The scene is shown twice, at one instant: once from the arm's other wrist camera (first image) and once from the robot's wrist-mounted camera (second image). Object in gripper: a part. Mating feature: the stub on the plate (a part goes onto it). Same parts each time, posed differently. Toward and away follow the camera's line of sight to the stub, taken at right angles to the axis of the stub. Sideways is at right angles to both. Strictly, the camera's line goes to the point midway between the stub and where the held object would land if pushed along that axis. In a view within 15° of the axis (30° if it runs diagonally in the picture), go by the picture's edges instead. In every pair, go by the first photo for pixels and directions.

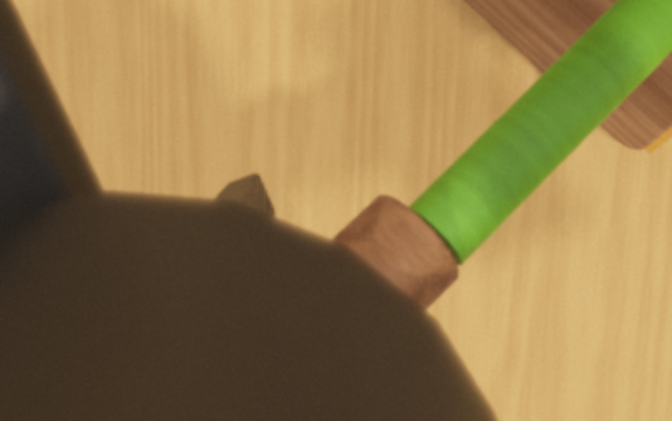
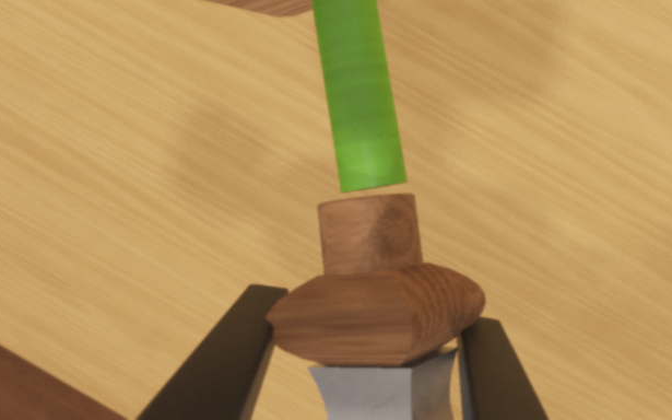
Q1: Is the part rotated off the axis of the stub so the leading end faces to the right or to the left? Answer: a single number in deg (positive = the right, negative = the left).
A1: 1
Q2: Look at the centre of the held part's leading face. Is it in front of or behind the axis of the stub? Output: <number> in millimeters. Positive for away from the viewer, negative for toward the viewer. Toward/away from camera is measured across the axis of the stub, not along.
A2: -0.6
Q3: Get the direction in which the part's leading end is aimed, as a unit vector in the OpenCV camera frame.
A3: [0.72, -0.64, 0.28]

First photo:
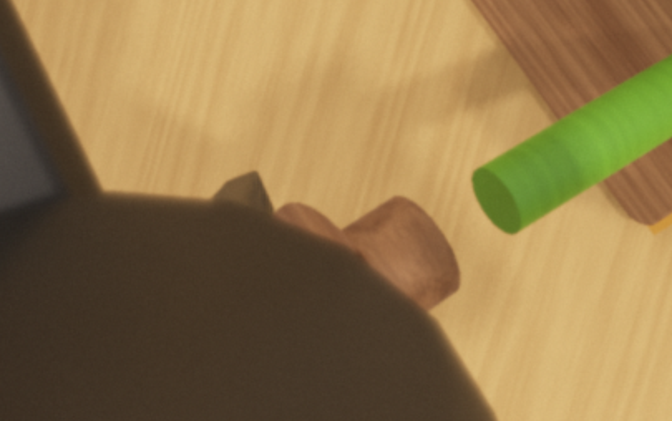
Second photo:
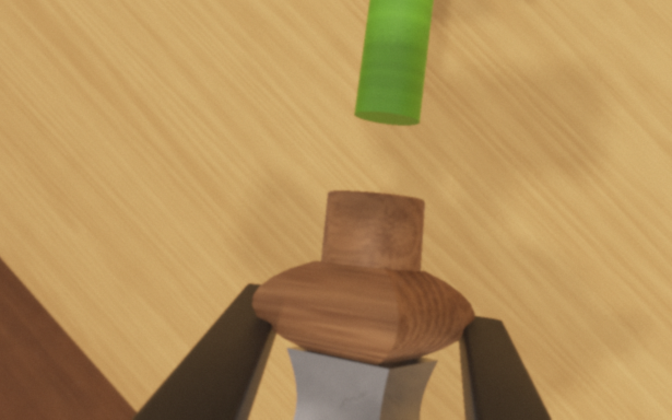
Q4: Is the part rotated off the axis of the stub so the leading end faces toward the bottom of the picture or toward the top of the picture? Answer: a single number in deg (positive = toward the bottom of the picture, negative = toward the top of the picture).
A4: -2
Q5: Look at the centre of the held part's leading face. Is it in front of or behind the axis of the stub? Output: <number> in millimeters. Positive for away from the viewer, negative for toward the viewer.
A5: -0.2
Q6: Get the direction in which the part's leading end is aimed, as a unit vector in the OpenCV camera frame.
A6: [0.81, -0.47, 0.35]
